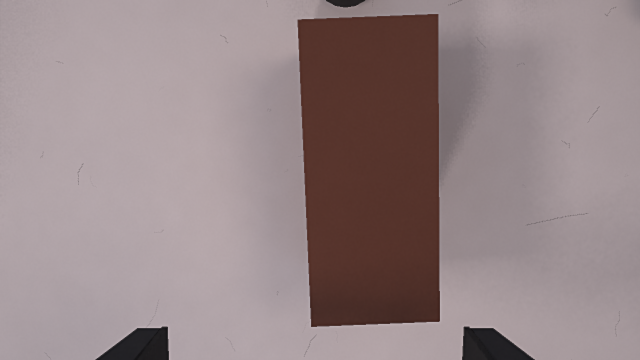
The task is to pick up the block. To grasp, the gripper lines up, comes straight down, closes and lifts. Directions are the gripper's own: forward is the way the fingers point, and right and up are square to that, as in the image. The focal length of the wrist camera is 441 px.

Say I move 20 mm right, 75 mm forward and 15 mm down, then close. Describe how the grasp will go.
A finger catches its edge, and pushes it aside.

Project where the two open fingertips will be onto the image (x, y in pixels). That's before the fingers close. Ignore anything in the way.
[265, 296] and [451, 296]

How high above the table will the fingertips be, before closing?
26 mm
